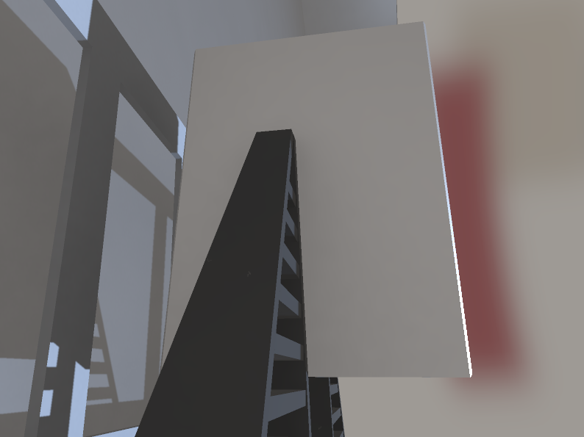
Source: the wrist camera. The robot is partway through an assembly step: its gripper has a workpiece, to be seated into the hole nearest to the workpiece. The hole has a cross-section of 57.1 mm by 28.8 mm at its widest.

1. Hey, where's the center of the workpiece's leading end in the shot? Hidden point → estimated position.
[209, 218]
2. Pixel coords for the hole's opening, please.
[147, 256]
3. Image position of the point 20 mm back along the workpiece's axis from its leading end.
[314, 212]
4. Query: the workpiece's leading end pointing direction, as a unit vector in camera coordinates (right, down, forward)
[-0.99, 0.06, 0.16]
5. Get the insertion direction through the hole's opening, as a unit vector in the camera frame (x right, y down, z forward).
[-0.99, 0.11, 0.11]
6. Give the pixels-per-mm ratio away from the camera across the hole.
2.5
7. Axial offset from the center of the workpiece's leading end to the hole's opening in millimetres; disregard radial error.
12 mm
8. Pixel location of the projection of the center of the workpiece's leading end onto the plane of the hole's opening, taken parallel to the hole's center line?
[149, 225]
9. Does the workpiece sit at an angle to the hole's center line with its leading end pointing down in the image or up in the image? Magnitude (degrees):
3° up
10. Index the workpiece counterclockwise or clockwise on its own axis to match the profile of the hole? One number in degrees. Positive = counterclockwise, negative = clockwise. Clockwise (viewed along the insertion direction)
0
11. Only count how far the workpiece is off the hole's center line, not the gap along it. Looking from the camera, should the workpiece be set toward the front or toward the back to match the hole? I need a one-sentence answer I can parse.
It should be set toward the front.
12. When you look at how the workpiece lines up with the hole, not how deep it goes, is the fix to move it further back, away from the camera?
No
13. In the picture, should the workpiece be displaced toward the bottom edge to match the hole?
Yes
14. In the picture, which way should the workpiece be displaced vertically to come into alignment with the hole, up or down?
Down
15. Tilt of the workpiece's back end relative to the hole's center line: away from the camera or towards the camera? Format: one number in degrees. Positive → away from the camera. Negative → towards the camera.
-3
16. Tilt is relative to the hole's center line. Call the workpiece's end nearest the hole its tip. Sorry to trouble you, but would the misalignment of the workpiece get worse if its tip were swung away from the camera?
Yes
